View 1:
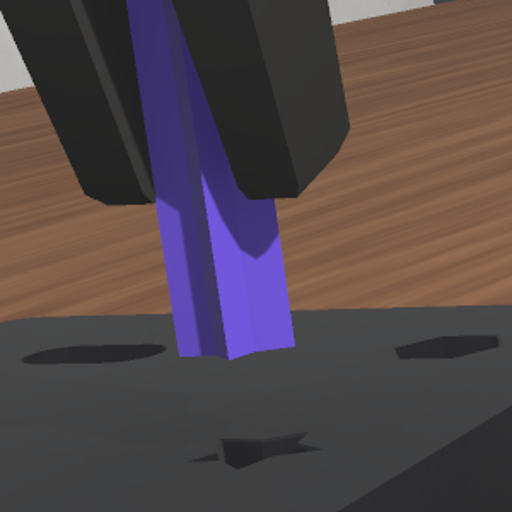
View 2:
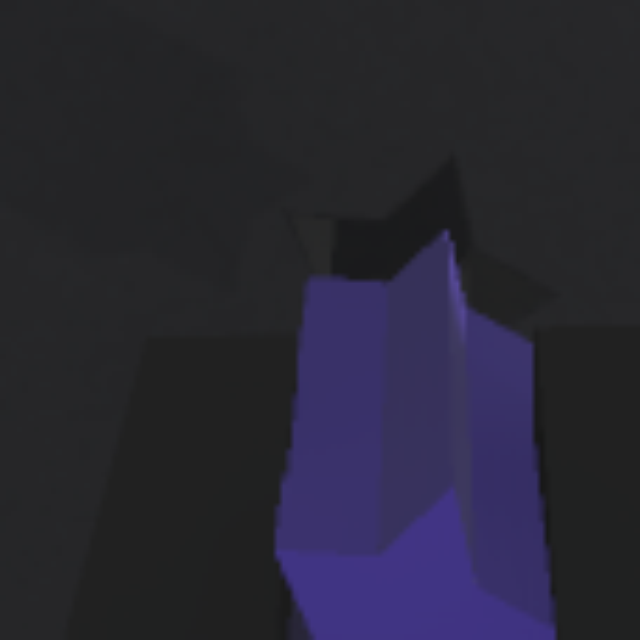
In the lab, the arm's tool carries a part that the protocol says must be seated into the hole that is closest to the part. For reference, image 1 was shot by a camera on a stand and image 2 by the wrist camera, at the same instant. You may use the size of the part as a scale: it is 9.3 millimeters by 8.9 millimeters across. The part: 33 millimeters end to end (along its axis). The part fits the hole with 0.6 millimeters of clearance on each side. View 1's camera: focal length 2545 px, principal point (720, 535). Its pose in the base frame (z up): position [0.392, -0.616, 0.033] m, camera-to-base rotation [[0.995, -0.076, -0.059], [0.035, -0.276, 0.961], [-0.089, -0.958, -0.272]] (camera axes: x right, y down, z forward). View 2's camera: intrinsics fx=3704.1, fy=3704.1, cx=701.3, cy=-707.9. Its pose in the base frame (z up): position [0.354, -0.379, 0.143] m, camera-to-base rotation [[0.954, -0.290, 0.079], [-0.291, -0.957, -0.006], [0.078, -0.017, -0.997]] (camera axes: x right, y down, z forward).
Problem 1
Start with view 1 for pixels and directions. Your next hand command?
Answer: It's lined up and straight, so slide it straight in.
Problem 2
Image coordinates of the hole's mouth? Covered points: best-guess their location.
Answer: (253, 449)
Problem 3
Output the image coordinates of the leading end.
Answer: (240, 347)
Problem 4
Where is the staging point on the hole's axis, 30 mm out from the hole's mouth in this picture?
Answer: (199, 77)
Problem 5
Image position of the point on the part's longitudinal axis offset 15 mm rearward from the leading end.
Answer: (213, 161)
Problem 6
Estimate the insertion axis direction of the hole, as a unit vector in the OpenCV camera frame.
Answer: [0.09, 0.96, 0.27]
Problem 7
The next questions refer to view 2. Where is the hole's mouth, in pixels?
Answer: (407, 299)
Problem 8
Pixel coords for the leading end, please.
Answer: (409, 347)
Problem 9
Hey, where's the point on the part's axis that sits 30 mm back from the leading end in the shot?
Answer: (405, 602)
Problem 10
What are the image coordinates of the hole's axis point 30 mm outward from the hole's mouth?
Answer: (406, 524)
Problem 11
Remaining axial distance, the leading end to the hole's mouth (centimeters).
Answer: 0.84 cm
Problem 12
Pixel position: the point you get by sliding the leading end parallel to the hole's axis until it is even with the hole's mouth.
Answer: (409, 293)
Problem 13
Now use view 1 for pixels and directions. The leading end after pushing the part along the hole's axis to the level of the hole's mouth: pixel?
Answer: (255, 449)
